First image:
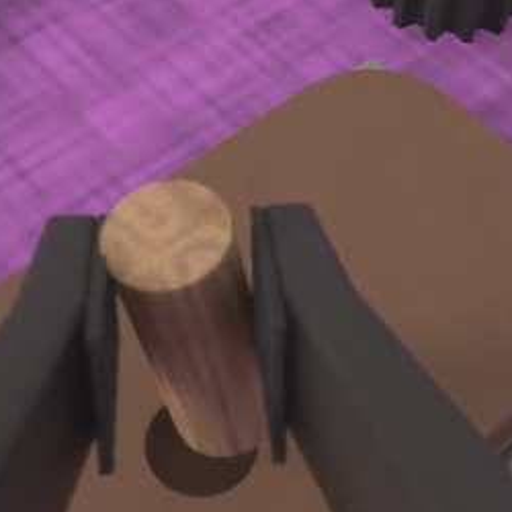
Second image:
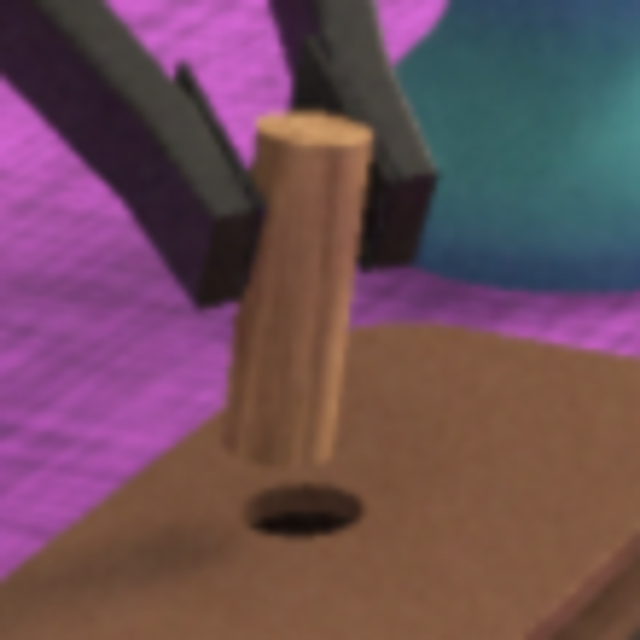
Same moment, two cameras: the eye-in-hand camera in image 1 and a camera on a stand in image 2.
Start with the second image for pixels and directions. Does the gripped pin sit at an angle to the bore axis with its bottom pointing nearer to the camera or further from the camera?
nearer
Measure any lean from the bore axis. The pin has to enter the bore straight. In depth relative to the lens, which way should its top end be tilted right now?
Toward the lens
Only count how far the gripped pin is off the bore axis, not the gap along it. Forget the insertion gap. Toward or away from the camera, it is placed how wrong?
Too much toward the camera
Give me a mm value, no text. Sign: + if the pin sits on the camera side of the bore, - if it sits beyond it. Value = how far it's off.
1.6
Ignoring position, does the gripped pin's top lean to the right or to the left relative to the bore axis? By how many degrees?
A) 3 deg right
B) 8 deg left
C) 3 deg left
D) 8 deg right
D
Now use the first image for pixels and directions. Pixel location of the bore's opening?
[201, 442]
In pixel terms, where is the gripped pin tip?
[226, 407]
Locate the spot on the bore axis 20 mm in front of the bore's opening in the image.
[199, 366]
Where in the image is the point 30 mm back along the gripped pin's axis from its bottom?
[181, 279]
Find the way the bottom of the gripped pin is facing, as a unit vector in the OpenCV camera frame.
[0.13, 0.59, 0.80]
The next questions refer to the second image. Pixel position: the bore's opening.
[301, 510]
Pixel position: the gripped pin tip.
[275, 447]
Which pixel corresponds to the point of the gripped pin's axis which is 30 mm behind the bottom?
[304, 201]
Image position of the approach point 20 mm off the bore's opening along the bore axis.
[297, 354]
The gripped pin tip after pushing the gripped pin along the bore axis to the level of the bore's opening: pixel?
[277, 517]
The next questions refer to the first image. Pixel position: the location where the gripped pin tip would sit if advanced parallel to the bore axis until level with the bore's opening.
[226, 439]
